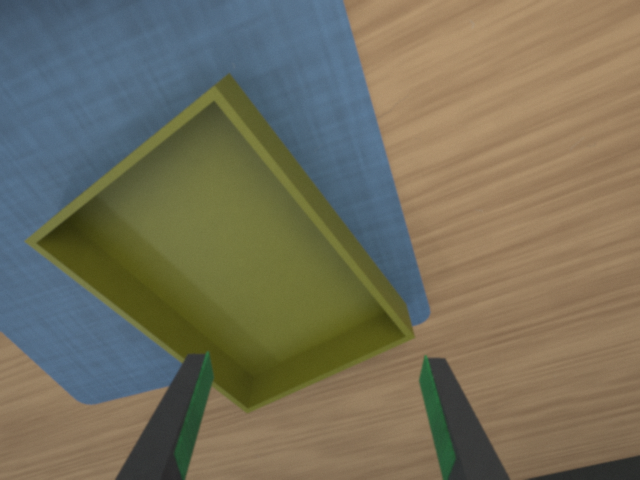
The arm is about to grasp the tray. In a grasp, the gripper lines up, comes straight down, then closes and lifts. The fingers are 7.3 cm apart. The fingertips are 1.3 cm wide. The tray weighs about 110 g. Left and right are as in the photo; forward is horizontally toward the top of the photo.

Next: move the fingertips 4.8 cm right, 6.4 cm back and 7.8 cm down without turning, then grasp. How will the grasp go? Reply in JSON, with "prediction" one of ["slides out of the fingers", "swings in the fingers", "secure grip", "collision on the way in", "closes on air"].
{"prediction": "secure grip"}

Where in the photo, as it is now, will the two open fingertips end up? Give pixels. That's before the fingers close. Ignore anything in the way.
[338, 333] and [459, 335]

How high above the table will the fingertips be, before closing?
2.3 cm
